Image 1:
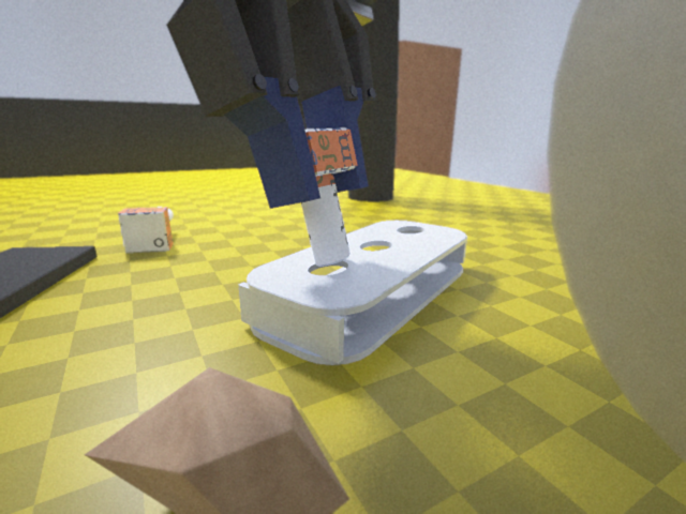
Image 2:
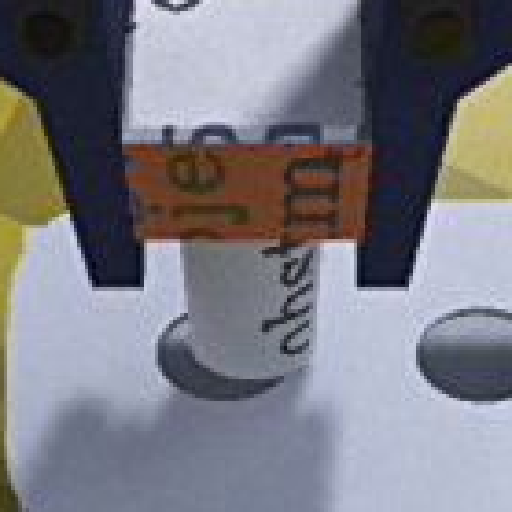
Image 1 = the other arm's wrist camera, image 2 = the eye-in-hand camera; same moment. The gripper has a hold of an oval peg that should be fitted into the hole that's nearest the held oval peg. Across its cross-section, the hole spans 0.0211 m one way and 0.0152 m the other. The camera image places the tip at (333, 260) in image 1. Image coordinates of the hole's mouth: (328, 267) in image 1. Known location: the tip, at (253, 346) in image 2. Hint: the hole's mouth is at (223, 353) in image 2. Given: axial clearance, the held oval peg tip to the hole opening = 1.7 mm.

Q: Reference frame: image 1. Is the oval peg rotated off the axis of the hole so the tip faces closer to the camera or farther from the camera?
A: Closer
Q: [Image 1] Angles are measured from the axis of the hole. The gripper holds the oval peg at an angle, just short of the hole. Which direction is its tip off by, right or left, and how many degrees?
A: Right, 13 degrees
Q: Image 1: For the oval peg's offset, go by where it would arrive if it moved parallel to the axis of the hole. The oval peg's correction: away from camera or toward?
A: Toward the camera.
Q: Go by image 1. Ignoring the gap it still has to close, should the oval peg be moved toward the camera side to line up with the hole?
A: Yes
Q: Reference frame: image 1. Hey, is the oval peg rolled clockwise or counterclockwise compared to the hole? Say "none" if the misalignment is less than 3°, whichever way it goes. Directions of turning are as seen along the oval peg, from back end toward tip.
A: none
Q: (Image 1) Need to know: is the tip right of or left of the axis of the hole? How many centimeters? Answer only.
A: Right, 0.2 cm
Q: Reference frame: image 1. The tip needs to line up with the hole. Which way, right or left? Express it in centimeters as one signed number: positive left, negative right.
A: 0.2
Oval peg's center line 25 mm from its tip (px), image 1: (320, 205)
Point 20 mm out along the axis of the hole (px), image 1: (328, 222)
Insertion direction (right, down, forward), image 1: [-0.01, 0.95, 0.33]
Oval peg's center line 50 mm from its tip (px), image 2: (247, 69)
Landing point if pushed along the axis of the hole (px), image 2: (253, 350)
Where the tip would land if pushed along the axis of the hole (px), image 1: (333, 264)
